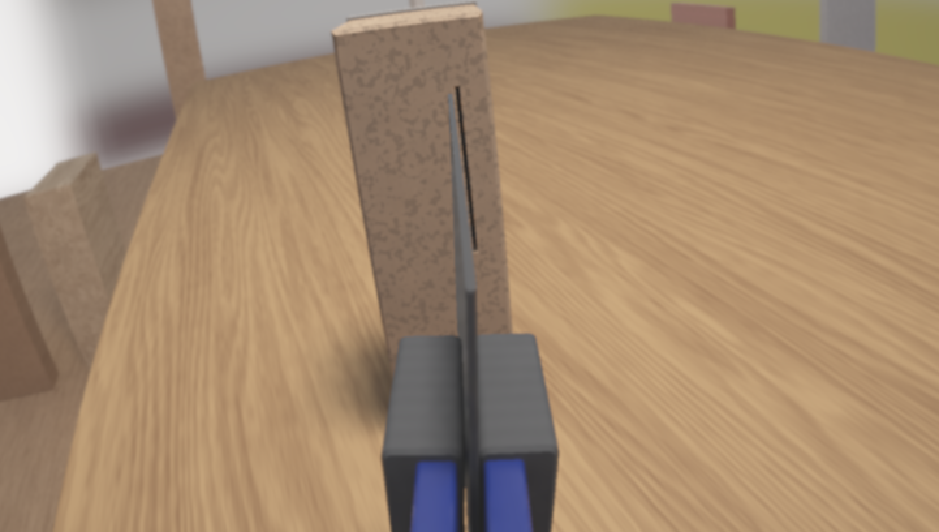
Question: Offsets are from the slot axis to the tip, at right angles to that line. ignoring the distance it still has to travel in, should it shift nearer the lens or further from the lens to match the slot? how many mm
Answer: further from the lens, 8.9 mm

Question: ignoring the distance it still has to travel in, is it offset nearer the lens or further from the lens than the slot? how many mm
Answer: nearer the lens, 8.9 mm

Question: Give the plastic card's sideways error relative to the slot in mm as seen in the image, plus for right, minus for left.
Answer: -4.4 mm

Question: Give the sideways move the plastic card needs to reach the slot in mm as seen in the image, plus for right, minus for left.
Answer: +4.4 mm

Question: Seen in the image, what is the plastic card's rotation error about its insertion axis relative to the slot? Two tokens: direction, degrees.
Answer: clockwise 4.4

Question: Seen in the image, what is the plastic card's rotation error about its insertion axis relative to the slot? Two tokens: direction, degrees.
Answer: clockwise 4.4
